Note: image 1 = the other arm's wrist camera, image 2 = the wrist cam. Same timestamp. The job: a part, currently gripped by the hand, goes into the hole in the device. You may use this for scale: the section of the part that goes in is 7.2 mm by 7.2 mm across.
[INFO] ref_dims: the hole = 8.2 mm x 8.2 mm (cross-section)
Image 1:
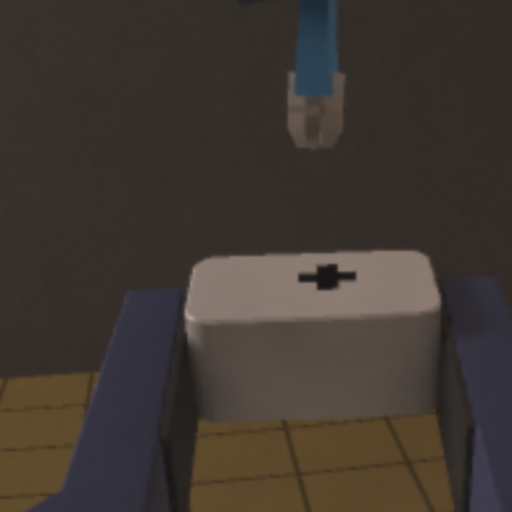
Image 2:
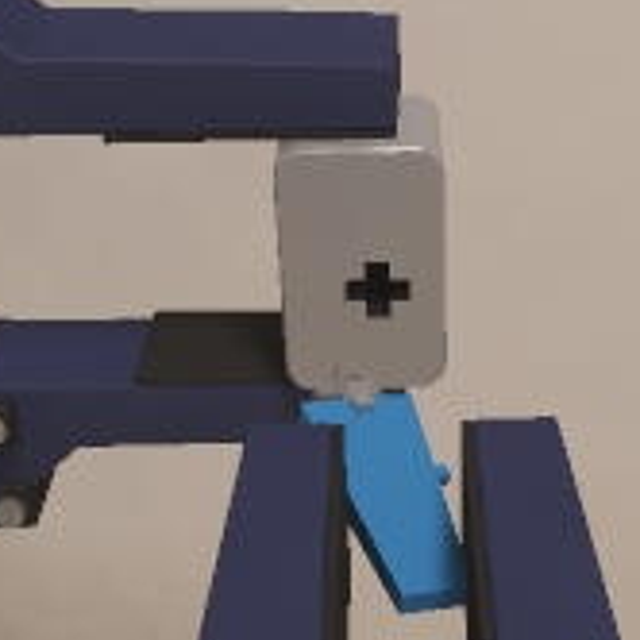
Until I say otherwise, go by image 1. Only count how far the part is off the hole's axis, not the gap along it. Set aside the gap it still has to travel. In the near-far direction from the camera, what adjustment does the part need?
Move it farther from the camera.
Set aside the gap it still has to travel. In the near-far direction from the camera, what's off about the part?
It's too near the camera.
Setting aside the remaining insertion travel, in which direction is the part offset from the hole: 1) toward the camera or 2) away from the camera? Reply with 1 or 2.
1
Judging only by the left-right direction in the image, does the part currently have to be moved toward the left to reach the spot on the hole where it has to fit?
No
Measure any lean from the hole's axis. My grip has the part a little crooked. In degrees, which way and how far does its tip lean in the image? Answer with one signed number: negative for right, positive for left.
4°
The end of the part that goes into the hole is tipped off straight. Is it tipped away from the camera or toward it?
toward
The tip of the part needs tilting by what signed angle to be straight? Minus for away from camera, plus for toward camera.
-16°
